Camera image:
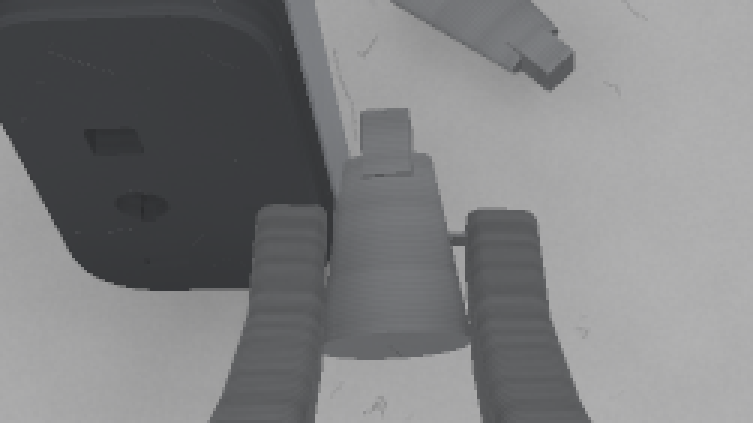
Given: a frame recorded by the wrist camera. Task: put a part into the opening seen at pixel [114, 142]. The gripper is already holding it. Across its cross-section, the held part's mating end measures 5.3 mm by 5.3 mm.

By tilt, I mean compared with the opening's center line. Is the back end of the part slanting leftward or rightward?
It slants rightward.
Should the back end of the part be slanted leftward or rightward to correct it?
It should be slanted leftward.
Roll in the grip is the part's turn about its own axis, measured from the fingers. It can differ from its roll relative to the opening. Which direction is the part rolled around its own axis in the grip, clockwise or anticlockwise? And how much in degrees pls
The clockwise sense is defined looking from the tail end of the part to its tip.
Unclear from this view: probably between 3 deg clockwise and 27 deg anticlockwise. A closer look or another angle would help.
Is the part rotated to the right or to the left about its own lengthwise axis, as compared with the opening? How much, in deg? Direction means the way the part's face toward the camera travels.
Hard to tell from this view: probably between 15 deg left and 14 deg right. I'd look again from closer, or from another side.
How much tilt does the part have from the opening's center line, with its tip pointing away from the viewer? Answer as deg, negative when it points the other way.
0
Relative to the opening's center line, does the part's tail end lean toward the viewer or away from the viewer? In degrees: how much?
0 deg
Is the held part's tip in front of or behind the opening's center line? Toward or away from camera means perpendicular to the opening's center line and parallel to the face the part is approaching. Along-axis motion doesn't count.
in front
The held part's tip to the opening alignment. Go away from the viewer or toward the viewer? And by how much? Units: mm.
away, 9.1 mm
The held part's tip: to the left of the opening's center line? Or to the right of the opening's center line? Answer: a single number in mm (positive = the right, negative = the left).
29.6
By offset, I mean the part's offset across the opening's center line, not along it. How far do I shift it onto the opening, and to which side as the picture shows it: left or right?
29.6 mm to the left
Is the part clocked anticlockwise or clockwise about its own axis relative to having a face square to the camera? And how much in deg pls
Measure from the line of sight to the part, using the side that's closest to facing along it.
Hard to tell from this view: somewhere between 6 deg clockwise and 23 deg anticlockwise. I'd look again from closer, or from another side.
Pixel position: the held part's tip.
x=386, y=120
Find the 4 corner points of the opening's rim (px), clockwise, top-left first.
x=81, y=129, x=134, y=127, x=146, y=154, x=94, y=156
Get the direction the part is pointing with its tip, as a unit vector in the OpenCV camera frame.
[-0.02, -0.83, 0.56]
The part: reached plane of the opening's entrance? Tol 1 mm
yes
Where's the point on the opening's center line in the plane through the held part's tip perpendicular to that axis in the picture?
x=113, y=144
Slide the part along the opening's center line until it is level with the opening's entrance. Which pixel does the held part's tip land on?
x=386, y=118
